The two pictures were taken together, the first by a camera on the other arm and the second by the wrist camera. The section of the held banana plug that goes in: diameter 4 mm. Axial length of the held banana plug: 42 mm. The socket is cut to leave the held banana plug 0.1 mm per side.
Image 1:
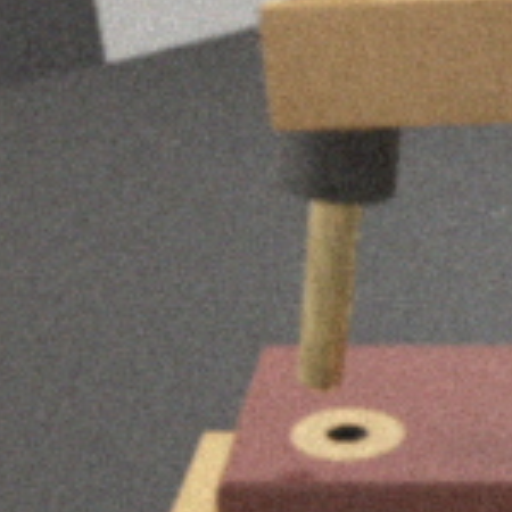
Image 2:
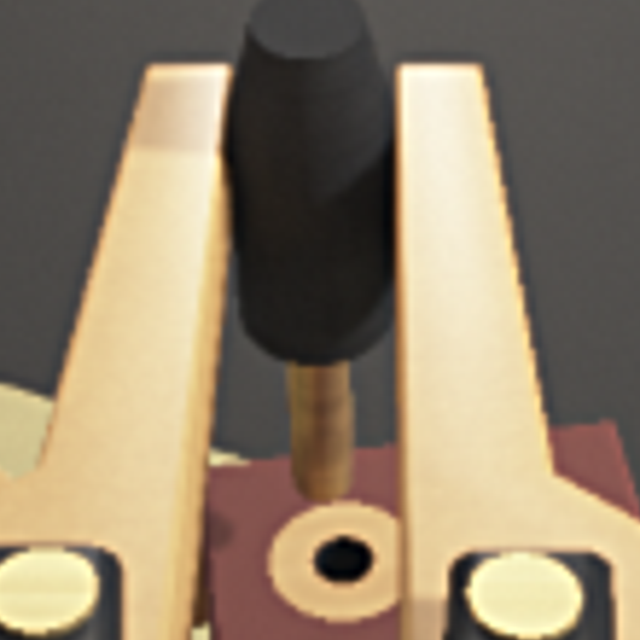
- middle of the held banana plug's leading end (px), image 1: [319, 385]
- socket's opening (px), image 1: [347, 433]
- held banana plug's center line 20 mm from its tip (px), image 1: [338, 165]
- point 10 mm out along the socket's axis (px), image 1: [344, 331]
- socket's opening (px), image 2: [343, 560]
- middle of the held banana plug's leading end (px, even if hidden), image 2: [322, 482]
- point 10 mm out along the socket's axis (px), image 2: [337, 455]
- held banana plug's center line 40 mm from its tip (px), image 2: [308, 42]
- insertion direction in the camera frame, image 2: [0.05, 0.84, 0.54]
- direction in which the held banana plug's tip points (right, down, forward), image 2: [0.03, 0.78, 0.63]
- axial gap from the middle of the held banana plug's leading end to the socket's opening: 5 mm
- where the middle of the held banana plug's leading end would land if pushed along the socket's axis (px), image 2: [325, 536]
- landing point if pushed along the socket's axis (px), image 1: [321, 438]
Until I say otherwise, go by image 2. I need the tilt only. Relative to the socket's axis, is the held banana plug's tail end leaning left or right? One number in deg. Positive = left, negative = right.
-1
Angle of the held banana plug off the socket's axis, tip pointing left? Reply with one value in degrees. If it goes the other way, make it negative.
1
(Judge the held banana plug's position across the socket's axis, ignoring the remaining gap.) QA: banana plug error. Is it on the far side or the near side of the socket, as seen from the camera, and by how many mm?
Far side, 2 mm
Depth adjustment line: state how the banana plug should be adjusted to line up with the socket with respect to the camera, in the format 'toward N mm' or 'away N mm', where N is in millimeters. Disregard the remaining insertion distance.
toward 2 mm
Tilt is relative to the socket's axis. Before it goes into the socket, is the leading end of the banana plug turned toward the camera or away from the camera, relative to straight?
away
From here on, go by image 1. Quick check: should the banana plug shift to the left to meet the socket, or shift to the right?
It should shift to the right.
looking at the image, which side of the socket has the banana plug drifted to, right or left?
left
